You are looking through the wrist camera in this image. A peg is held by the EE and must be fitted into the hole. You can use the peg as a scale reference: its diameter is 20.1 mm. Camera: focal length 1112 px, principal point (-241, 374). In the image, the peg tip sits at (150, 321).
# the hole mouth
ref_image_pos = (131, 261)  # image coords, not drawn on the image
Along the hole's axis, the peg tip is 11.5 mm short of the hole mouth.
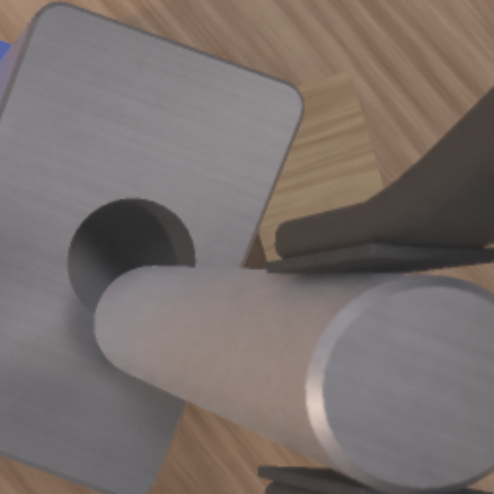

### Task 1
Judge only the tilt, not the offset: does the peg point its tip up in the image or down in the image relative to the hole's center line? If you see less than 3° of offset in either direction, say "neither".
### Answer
neither
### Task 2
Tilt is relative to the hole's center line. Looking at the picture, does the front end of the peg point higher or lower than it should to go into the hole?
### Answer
higher
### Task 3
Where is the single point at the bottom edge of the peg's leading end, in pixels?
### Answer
(151, 371)
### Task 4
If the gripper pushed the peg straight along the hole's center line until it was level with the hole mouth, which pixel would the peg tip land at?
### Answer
(132, 321)
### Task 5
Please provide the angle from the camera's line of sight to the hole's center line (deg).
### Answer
16°
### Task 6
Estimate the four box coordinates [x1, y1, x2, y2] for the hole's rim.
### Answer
[67, 198, 195, 325]
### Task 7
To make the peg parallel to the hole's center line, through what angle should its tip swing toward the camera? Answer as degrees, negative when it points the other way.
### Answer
3
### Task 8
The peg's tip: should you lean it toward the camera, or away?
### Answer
toward
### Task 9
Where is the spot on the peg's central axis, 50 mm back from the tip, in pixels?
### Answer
(239, 343)
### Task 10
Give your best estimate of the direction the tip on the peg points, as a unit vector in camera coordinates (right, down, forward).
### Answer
[0.11, -0.10, 0.99]
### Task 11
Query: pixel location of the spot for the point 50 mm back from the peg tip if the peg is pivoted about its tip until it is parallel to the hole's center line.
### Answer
(261, 327)
